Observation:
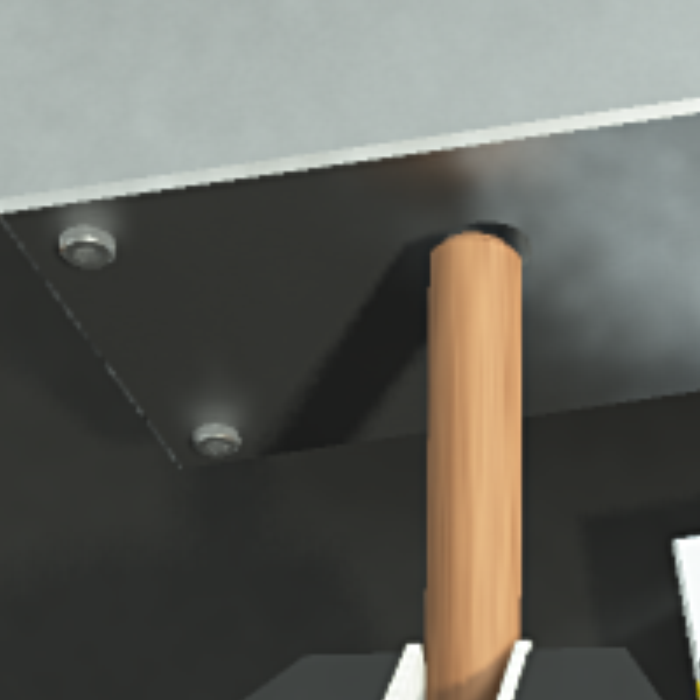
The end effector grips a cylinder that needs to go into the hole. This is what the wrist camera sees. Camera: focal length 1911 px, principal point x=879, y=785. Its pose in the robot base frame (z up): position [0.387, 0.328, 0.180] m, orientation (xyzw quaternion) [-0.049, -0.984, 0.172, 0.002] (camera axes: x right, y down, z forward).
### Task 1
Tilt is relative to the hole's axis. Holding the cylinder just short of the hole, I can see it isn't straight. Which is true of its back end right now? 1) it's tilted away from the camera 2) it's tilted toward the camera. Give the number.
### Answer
1

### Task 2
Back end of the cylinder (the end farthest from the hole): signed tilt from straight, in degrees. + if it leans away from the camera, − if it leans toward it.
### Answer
11°

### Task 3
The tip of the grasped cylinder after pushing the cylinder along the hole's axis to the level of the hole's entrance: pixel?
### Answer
x=472, y=216

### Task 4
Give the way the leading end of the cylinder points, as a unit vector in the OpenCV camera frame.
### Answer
[-0.03, -0.98, 0.17]

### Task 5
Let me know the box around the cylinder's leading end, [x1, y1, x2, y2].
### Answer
[444, 232, 507, 260]

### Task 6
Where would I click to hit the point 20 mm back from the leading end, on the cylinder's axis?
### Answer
x=474, y=483

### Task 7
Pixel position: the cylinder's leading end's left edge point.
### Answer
x=444, y=245

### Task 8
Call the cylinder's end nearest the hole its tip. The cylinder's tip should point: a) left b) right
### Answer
a

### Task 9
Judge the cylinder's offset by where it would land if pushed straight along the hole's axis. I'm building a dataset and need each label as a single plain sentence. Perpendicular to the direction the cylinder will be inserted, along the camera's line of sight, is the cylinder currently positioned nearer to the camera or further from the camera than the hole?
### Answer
It is positioned nearer to the camera.

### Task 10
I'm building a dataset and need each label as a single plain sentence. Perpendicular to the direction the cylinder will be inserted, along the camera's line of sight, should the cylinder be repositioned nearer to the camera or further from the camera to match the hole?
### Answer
It should be repositioned further from the camera.

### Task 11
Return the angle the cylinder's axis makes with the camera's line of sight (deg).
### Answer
65°

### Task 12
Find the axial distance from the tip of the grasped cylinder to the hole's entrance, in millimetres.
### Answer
3 mm

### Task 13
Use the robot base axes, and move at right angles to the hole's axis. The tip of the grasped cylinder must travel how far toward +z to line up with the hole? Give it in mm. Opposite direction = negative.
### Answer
-5

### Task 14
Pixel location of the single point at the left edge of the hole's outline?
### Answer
x=440, y=253

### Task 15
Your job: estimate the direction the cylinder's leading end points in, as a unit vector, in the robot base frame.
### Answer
[-0.07, -0.98, 0.17]

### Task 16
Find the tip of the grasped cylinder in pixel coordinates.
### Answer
x=476, y=247

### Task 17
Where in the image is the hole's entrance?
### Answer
x=486, y=250

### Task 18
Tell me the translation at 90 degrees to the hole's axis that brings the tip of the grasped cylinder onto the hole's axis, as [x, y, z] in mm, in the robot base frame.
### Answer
[-0.2, 0.0, -4.7]
